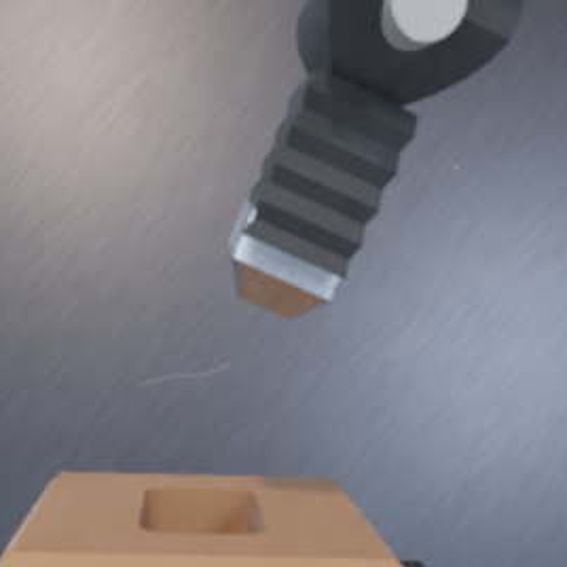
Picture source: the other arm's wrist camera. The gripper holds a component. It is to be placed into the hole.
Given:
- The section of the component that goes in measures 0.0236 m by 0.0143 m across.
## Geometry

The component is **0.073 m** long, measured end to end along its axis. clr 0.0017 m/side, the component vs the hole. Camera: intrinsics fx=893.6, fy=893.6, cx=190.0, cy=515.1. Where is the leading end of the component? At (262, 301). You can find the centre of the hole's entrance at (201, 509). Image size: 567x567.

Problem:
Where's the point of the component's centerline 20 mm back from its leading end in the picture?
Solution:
(326, 159)
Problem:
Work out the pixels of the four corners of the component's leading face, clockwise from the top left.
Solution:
(235, 283), (286, 305), (293, 321), (237, 296)
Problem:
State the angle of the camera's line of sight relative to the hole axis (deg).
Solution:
76 degrees
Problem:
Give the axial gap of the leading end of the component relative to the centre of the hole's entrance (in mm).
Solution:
30 mm
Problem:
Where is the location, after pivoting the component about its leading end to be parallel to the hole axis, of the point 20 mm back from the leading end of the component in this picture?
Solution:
(269, 147)
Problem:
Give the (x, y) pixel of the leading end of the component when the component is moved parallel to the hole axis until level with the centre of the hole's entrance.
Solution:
(253, 510)
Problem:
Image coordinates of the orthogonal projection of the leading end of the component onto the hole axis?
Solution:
(207, 299)
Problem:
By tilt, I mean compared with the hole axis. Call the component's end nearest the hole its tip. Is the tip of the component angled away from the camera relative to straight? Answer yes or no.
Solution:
yes
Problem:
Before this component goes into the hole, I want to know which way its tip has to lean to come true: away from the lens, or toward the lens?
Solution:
Toward the lens
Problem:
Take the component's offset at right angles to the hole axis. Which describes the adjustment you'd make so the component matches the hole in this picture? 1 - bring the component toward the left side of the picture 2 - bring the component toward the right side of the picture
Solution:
1
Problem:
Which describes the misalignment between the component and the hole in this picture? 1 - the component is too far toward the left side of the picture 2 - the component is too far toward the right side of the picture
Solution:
2
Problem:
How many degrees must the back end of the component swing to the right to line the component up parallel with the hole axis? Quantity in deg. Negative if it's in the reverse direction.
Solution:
-22
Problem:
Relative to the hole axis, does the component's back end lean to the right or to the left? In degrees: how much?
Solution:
Right, 22 degrees
